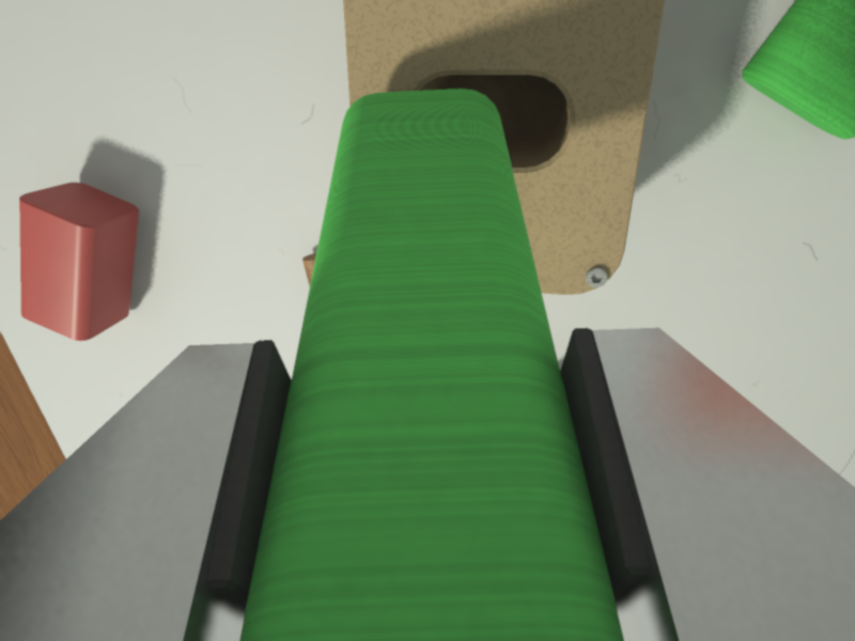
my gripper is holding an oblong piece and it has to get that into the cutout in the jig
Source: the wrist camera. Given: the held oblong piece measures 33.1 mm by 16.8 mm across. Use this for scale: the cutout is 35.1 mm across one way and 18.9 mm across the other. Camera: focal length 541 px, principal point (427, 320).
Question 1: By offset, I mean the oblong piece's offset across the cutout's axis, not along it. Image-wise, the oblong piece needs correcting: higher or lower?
Higher
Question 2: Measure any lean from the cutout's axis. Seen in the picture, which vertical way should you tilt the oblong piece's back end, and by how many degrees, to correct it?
Up, 20°
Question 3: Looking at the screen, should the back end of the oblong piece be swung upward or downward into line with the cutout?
upward
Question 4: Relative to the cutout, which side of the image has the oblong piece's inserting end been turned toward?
Left
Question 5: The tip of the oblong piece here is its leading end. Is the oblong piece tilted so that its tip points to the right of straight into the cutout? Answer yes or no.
no
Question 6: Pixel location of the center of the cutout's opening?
(487, 122)
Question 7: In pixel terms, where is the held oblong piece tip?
(421, 128)
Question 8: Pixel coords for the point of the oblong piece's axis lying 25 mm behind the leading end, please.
(422, 194)
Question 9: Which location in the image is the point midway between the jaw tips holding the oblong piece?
(425, 373)
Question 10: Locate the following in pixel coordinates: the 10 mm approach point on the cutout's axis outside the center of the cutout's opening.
(482, 127)
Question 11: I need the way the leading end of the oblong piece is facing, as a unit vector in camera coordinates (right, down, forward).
[-0.02, -0.72, 0.69]
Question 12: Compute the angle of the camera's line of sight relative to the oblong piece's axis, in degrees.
27°
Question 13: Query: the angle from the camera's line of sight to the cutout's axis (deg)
8°
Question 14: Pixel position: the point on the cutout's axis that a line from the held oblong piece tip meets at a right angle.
(483, 126)
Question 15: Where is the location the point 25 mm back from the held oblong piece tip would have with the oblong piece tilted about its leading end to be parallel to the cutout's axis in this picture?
(390, 144)
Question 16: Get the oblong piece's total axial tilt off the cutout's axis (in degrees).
24°
